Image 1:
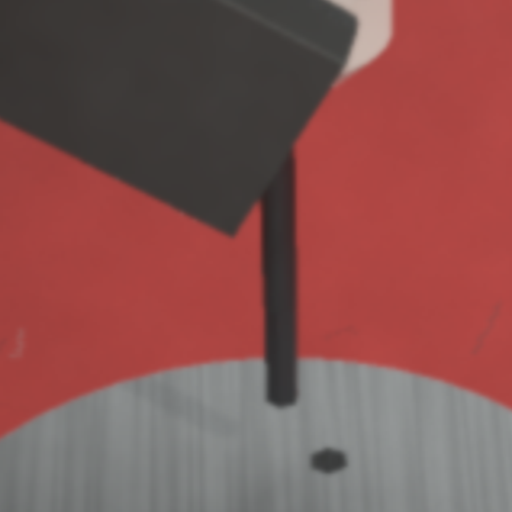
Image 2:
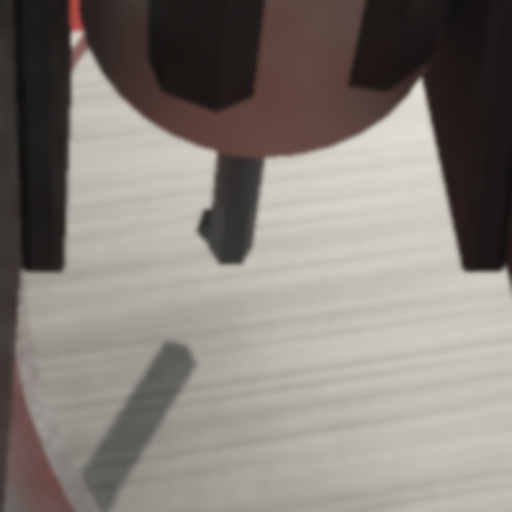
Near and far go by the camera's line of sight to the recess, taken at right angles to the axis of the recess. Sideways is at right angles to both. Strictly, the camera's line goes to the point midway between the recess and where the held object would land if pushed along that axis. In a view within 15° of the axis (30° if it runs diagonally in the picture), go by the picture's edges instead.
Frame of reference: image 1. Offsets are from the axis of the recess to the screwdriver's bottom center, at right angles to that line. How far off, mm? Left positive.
3.9 mm
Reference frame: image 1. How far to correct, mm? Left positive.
-3.9 mm
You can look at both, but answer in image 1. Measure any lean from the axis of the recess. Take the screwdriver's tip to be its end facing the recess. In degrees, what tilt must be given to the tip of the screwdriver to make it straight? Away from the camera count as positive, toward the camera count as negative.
+6°
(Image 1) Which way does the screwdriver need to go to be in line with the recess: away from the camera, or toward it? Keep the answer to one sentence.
It needs to go toward the camera.
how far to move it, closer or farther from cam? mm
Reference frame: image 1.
closer, 1.2 mm
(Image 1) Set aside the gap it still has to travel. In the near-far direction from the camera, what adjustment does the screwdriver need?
Move it nearer the camera.
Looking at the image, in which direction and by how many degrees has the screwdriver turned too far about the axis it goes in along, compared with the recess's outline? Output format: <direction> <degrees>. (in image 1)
clockwise 11
